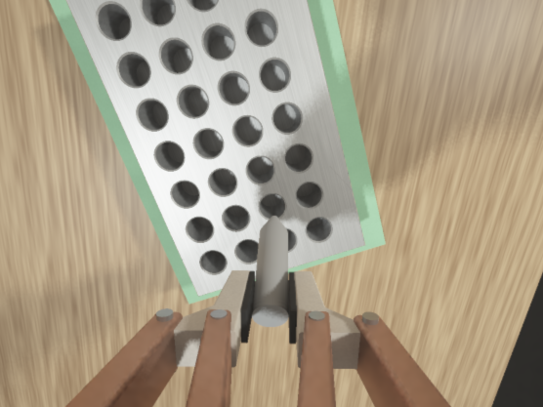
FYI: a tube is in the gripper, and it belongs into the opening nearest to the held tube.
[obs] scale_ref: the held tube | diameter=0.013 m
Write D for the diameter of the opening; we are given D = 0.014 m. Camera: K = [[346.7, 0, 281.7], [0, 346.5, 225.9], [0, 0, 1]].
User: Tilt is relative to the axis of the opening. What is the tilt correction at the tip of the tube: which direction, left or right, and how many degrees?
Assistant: Left, 7°

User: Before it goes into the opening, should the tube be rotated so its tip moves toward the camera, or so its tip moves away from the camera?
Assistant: It should be rotated so its tip moves away from the camera.
